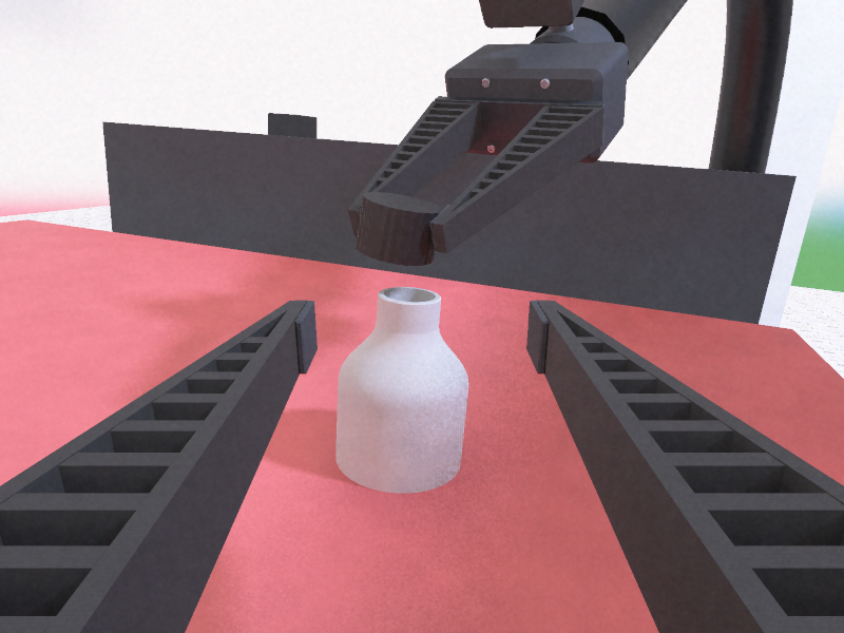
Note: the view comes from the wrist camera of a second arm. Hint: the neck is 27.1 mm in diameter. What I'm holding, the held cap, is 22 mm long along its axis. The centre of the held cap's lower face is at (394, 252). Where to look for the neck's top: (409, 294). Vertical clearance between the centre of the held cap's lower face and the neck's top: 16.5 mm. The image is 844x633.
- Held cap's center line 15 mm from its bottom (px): (400, 218)
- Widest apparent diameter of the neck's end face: 61 px
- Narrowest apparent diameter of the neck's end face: 16 px
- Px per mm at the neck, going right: 2.4
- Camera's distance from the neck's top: 24.3 cm
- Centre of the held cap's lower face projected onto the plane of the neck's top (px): (392, 290)
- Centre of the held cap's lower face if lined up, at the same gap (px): (412, 256)
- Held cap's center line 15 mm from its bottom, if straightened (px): (396, 217)
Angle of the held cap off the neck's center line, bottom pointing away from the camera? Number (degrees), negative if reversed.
4
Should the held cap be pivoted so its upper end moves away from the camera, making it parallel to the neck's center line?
Yes
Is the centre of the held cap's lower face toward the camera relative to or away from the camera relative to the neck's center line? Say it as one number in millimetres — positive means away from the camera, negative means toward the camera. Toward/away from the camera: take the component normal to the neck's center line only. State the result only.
5.8
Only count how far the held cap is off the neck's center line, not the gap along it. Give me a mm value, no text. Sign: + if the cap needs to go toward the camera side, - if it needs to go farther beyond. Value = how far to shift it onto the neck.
5.8
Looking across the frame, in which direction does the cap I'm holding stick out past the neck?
To the left.
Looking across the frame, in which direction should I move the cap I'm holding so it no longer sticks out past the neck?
To the right.
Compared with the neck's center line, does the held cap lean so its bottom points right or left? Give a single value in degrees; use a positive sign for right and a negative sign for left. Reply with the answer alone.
-7
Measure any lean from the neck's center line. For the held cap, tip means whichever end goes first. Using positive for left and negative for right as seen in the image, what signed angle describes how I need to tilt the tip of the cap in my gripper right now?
-7°
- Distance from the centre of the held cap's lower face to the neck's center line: 9.5 mm
